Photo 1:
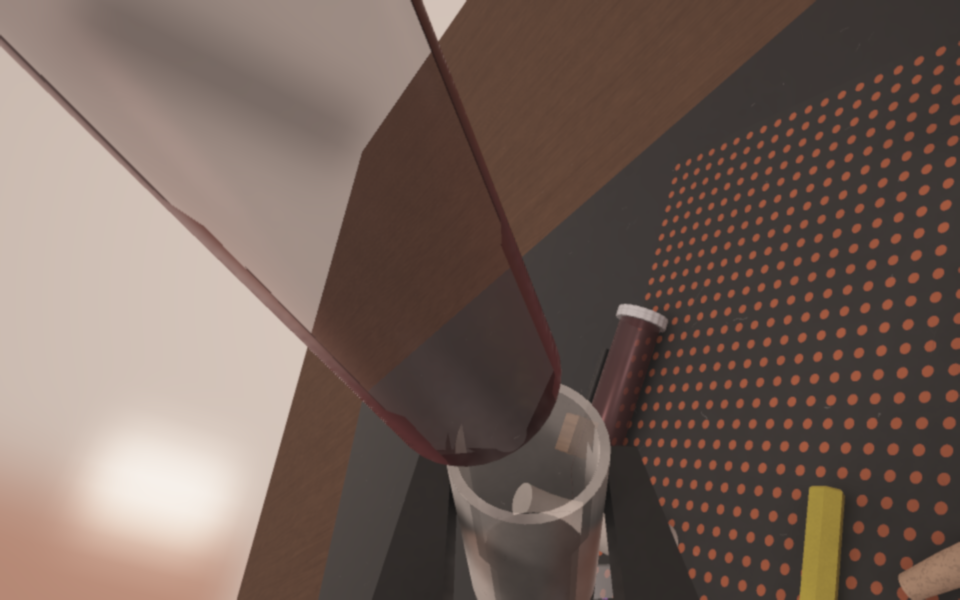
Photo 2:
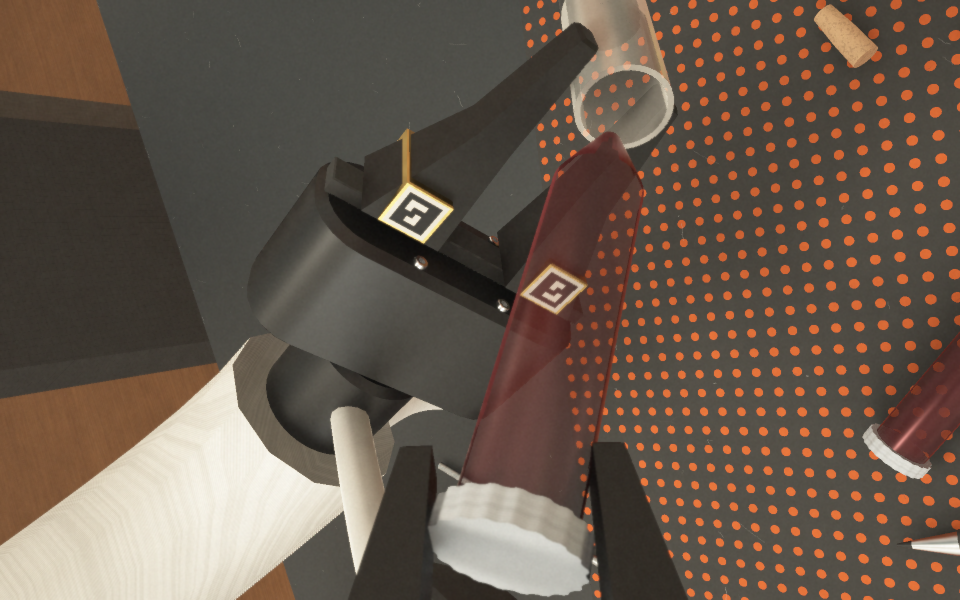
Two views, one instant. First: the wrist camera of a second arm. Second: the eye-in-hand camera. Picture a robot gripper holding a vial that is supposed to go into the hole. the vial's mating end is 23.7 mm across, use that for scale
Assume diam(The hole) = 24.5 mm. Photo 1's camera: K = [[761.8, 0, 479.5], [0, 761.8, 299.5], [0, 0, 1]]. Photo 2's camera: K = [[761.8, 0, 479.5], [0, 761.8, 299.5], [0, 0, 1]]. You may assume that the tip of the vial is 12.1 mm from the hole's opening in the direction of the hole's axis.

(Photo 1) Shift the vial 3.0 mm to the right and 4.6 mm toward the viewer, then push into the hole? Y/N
No. That move goes the wrong way. Swing the vial's tail end 10.9° to the right and 10.0° away from the viewer, pivoting on its tip. Move the vial 3.0 mm to the right and 4.6 mm away from the viewer. Then slide it straight in.
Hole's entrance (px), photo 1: (527, 445)
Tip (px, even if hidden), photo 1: (507, 433)
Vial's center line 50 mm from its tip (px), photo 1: (395, 262)
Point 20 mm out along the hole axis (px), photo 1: (523, 378)
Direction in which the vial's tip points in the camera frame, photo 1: [0.25, 0.49, 0.84]
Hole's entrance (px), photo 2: (623, 108)
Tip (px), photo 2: (609, 140)
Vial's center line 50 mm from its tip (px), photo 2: (577, 270)
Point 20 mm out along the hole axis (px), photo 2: (632, 152)
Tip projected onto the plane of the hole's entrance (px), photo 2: (604, 114)
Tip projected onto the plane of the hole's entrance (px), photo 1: (510, 471)
